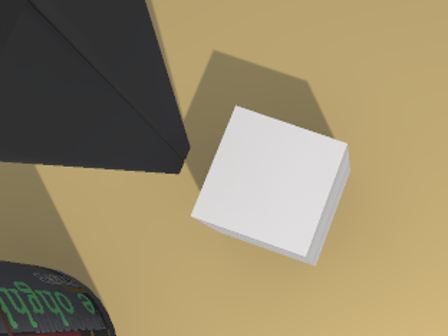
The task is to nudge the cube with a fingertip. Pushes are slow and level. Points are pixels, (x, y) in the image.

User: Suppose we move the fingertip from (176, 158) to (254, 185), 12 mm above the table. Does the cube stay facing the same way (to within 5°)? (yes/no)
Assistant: yes
